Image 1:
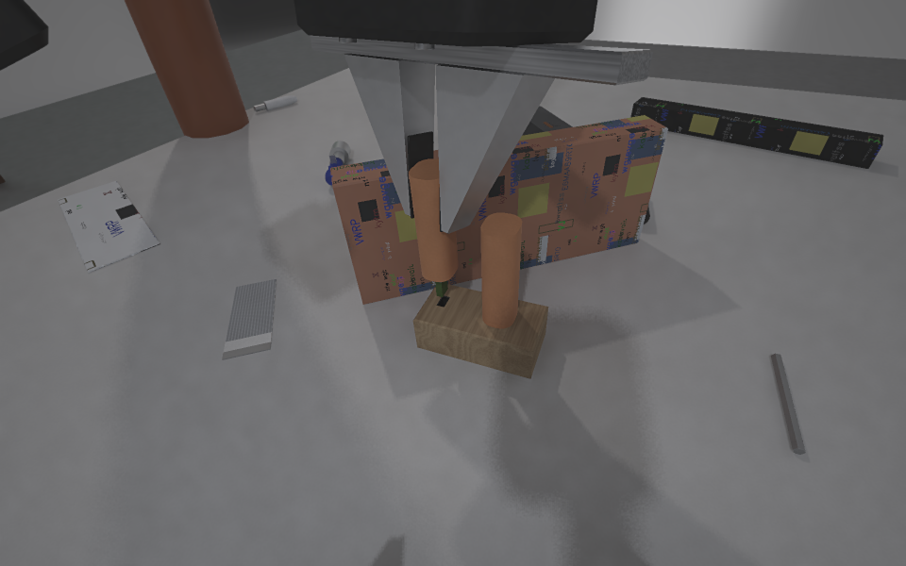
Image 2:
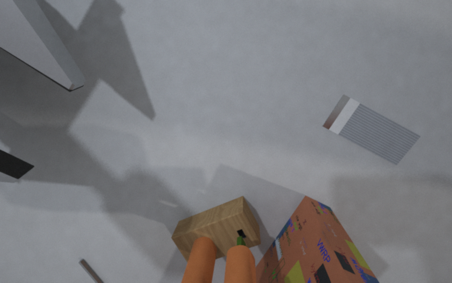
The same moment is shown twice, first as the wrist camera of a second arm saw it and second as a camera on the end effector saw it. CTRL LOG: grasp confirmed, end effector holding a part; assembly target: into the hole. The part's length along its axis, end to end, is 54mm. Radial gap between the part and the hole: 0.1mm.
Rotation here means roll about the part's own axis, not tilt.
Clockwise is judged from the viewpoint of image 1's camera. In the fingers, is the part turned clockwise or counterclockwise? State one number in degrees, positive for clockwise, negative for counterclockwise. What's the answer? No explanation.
-24.0
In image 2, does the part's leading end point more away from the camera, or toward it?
Away
